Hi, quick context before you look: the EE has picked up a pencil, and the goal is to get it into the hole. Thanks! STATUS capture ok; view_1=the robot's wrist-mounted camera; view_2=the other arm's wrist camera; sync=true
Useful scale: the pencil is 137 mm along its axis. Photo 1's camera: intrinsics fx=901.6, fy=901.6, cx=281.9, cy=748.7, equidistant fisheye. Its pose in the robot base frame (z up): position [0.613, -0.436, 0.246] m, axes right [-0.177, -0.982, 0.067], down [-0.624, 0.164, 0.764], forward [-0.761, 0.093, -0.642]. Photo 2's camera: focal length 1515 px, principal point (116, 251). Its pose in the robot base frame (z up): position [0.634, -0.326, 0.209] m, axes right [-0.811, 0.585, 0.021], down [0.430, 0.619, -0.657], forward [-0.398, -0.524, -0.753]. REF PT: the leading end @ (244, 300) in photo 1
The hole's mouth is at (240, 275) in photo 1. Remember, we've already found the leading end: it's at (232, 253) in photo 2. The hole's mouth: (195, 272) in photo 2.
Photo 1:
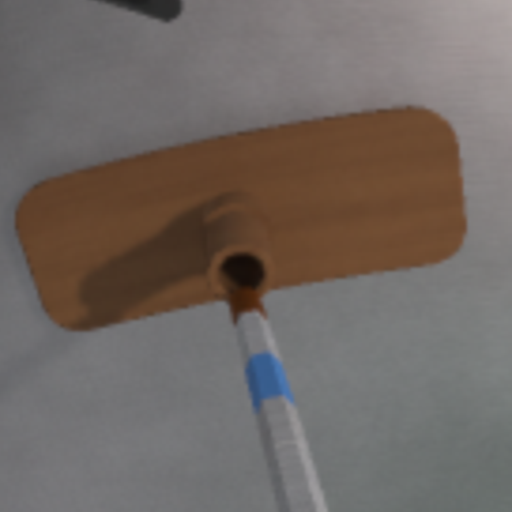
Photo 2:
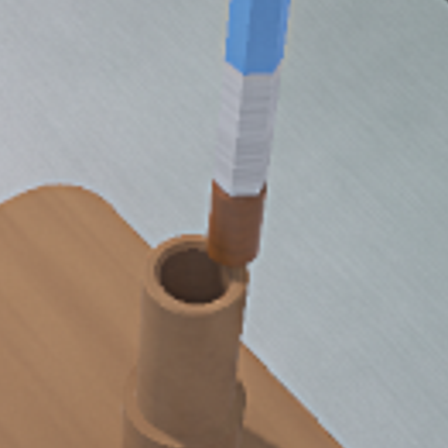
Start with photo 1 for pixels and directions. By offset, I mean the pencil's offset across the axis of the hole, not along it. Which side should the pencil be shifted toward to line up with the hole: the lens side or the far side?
the lens side

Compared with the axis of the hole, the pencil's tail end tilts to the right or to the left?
right

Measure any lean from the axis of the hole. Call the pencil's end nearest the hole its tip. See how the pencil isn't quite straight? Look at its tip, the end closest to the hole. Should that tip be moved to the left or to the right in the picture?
Right

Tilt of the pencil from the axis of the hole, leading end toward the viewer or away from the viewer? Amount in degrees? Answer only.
toward, 3°

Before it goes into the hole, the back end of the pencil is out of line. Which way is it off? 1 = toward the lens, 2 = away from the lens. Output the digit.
2
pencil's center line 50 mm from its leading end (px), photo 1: (274, 409)
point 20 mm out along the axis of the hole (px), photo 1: (243, 307)
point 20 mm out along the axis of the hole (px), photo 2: (205, 171)
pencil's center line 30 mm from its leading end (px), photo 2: (251, 80)
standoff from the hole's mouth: 0.4 mm
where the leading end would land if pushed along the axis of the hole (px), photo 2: (231, 255)
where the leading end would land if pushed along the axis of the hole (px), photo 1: (244, 299)
